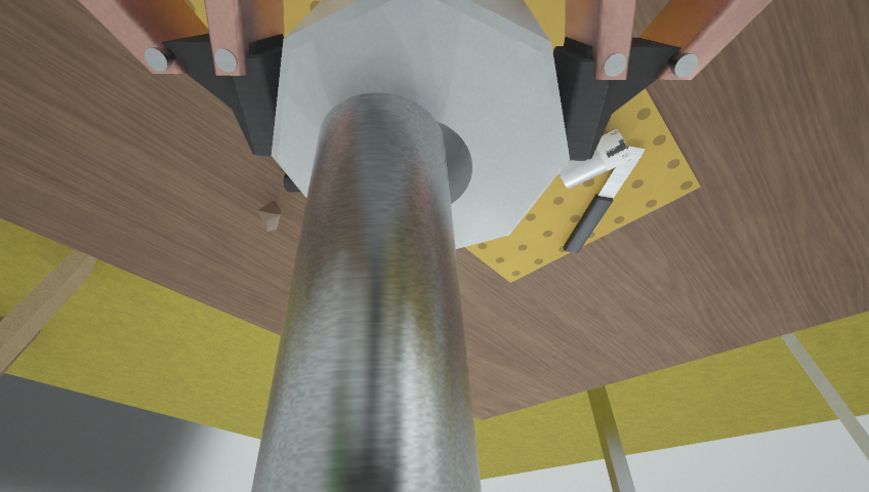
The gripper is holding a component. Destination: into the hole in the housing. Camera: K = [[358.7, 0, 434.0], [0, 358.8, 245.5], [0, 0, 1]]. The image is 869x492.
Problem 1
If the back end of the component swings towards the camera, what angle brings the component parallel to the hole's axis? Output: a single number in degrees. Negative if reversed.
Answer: 9

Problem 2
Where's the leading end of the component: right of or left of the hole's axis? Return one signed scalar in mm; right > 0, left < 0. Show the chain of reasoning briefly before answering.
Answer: Tip at (383, 148), hole at (416, 170)
Gap along the axis ≈ 6.6 mm
Pushed straight in, it lands at (386, 132)
Its miss has a component of 35.0 px left
Scale that way ≈ 4.45 px/mm
Offset = 35.0 / 4.45 = 7.9 mm
=> -7.9

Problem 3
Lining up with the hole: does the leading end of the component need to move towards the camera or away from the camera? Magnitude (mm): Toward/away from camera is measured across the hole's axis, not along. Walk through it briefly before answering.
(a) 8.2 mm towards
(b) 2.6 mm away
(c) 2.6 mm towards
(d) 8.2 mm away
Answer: Tip at (383, 148), hole at (416, 170)
Gap along the axis ≈ 6.6 mm
Pushed straight in, it lands at (386, 132)
Its miss has a component of 31.8 px towards the camera
Scale that way ≈ 3.86 px/mm
Offset = 31.8 / 3.86 = 8.2 mm
=> d

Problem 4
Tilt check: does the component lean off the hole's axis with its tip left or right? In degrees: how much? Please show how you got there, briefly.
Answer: Tip at (383, 148)
50 mm back along its center line: (373, 416)
If it were straight, that would be at (328, 395)
The difference has a component of 45.1 px right
At about 8.68 px/mm, that's 45.1 / 8.68 = 5.2 mm
Its back end leans asin(5.2 / 50) = 6° that way, so its tip points left
=> 6 deg left
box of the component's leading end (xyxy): [319, 93, 444, 191]
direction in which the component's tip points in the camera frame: [-0.06, -0.83, 0.56]
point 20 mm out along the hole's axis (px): (411, 228)
